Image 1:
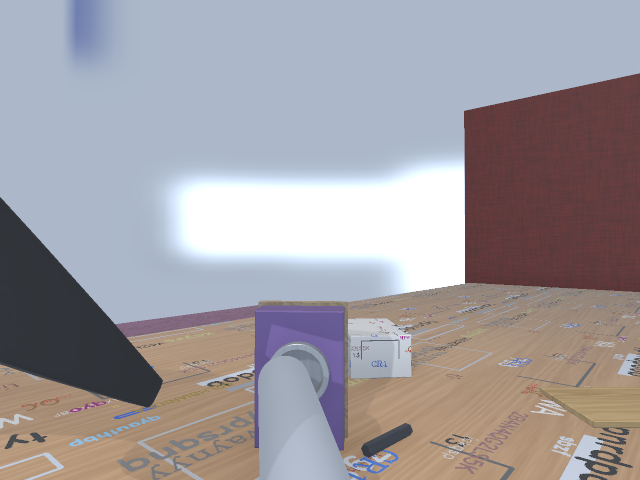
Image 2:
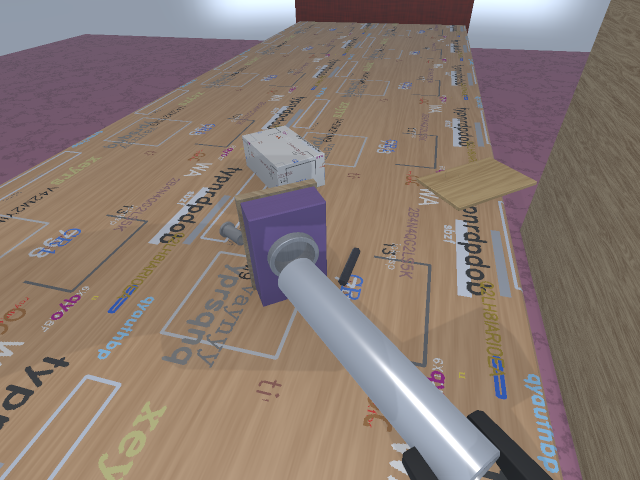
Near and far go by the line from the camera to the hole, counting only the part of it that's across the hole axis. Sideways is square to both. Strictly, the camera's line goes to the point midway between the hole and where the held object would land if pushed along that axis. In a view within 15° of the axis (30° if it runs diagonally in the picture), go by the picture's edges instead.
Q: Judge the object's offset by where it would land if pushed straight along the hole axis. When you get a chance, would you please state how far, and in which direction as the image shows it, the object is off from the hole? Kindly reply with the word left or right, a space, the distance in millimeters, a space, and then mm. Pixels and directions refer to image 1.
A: left 5.2 mm

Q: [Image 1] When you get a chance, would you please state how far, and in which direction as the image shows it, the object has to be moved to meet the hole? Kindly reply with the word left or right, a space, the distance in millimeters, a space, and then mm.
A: right 5.2 mm

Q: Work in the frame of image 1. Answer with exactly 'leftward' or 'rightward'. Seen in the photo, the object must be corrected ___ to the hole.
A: rightward

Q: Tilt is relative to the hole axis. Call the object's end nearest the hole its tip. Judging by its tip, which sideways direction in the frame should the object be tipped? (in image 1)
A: Right
